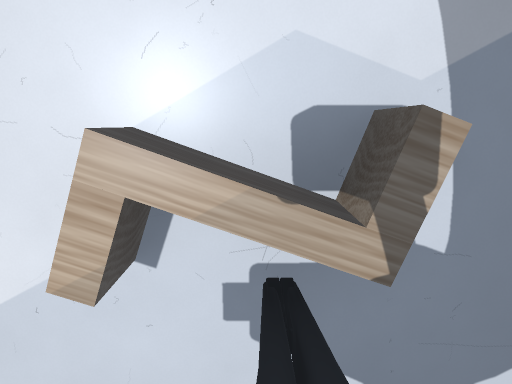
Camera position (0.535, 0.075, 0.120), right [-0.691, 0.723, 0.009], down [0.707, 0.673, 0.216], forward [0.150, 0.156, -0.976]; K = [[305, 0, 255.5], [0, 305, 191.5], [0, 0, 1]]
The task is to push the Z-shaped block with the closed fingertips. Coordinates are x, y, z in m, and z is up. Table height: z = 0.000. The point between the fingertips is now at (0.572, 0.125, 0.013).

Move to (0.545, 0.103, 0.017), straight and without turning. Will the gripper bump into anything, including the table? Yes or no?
Yes

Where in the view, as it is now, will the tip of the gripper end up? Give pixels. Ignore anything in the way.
(288, 201)

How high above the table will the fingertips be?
0.017 m
